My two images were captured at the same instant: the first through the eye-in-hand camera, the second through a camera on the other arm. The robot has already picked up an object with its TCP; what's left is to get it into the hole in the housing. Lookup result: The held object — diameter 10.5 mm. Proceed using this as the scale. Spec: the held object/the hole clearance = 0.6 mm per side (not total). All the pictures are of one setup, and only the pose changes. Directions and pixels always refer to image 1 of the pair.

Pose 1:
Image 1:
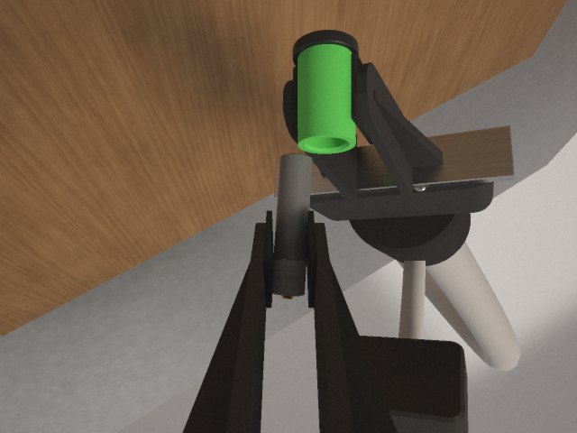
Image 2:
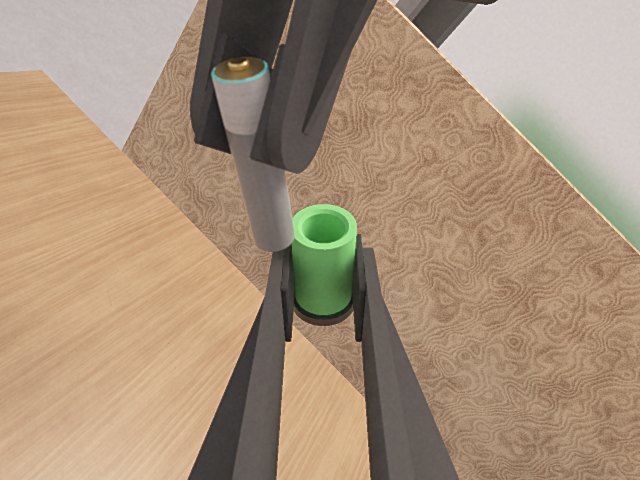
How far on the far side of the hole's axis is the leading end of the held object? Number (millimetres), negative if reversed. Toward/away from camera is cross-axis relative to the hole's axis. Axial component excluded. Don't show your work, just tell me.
9.7
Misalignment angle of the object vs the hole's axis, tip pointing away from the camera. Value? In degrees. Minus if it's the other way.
-2
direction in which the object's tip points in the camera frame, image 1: [0.06, -0.99, 0.11]

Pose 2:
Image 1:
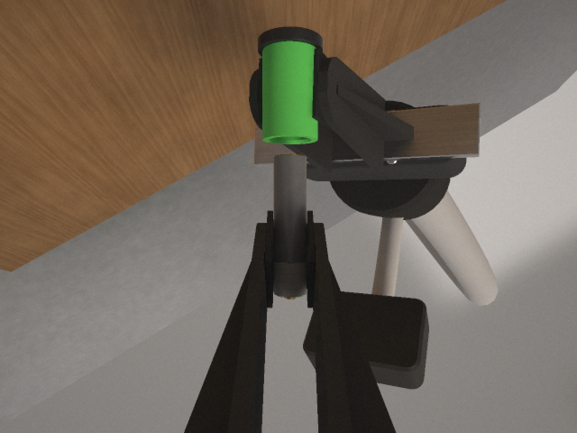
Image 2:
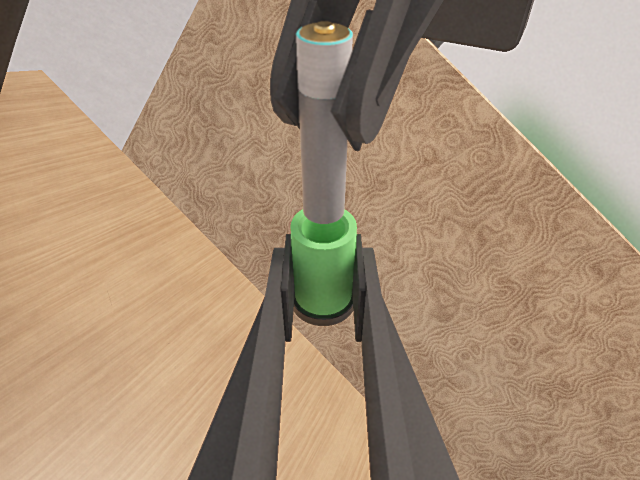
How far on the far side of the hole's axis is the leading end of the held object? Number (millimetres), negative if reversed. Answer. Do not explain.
0.0
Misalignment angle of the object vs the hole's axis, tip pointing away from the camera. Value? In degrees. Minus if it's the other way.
0
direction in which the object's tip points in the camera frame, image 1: [0.00, -1.00, -0.03]

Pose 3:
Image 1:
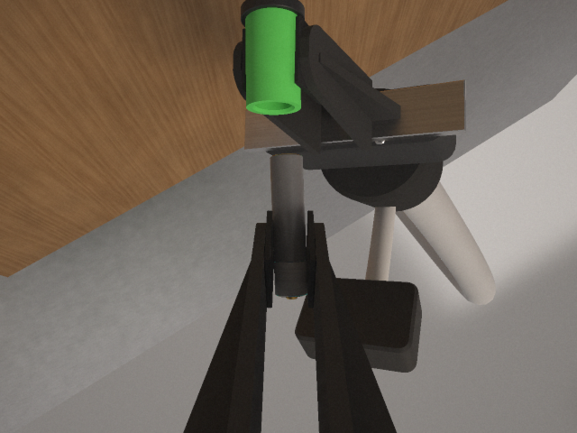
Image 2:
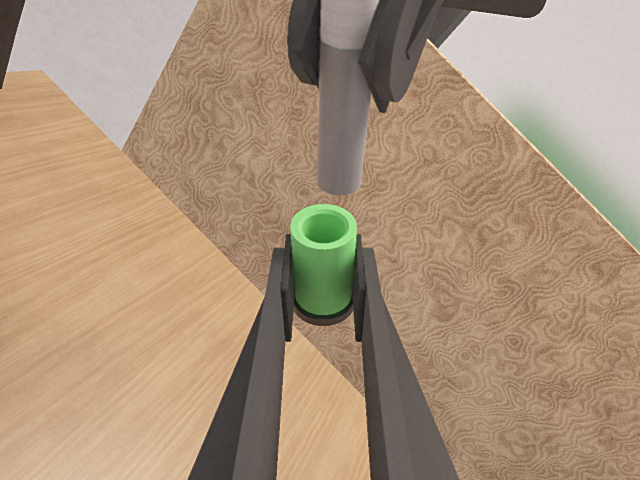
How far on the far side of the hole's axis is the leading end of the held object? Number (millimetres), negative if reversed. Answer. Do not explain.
0.0
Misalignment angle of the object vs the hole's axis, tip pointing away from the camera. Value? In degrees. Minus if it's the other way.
1
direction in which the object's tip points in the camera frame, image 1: [-0.04, -1.00, 0.01]

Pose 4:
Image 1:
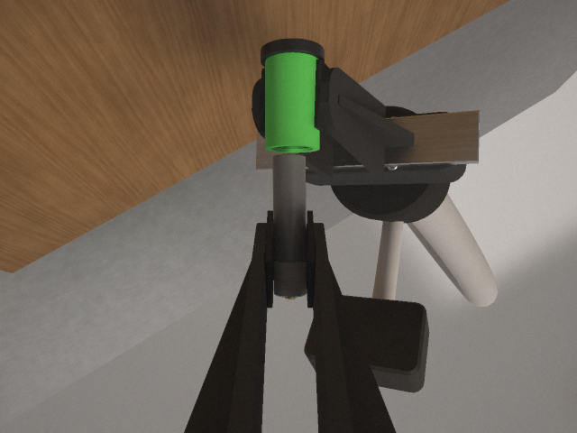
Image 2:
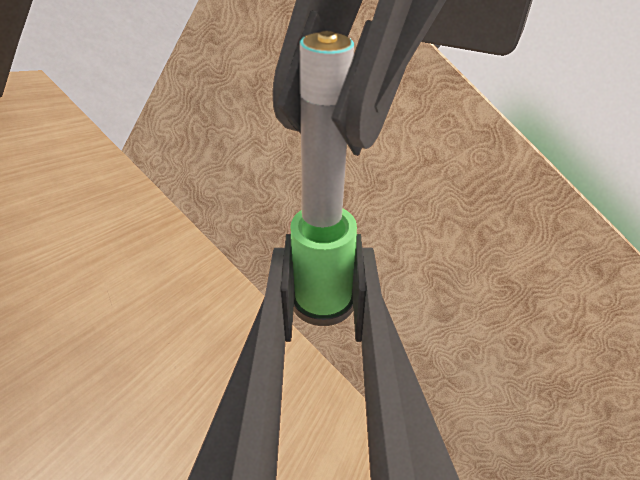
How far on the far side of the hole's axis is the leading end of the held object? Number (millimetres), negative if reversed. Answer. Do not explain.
-1.1
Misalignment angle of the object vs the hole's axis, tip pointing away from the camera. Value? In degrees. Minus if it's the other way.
2
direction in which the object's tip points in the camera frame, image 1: [-0.01, -1.00, 0.00]

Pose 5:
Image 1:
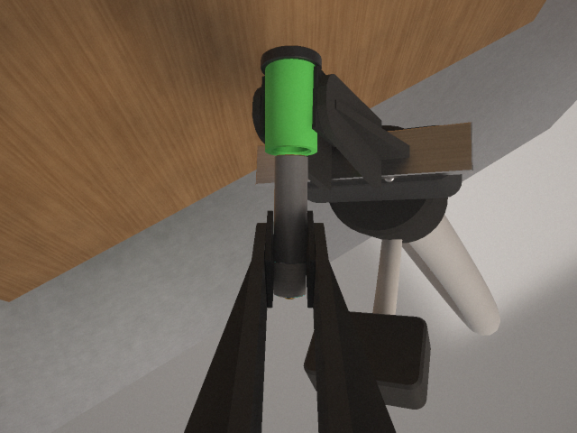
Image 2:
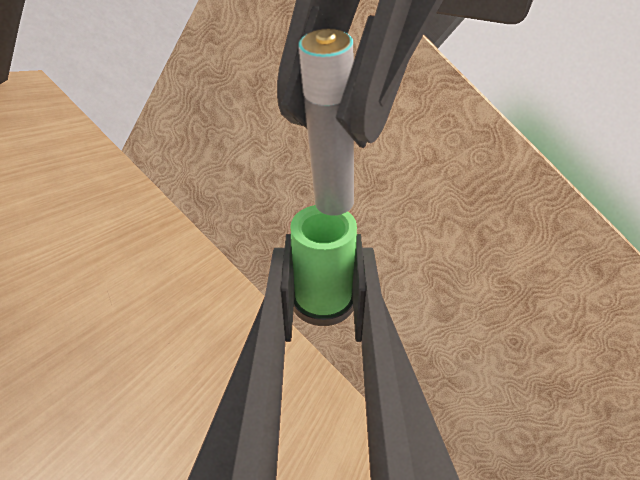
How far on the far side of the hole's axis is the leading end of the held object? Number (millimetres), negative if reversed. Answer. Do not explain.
-6.7
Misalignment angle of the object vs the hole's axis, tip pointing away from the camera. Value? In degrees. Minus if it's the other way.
-7
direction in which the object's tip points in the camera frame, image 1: [0.01, -1.00, -0.06]

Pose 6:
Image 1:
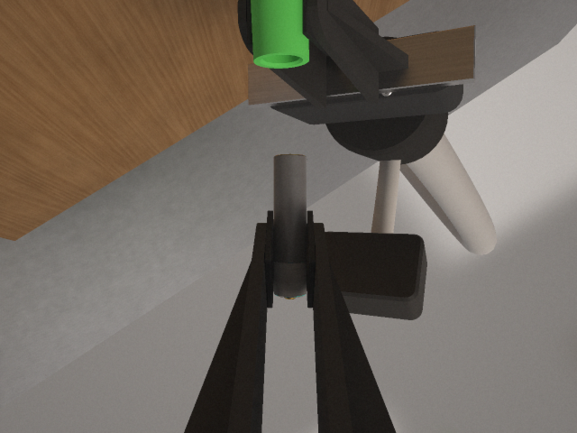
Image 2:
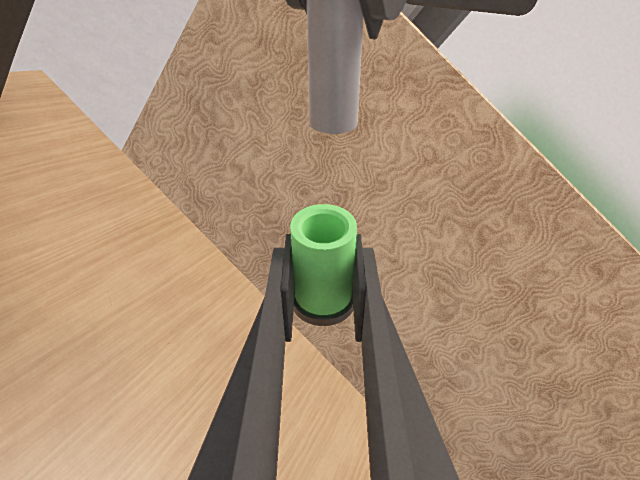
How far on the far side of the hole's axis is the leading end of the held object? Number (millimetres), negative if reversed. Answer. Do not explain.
-1.3
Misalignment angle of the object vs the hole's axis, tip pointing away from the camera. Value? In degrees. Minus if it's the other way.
5
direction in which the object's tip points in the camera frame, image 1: [0.00, -1.00, -0.03]
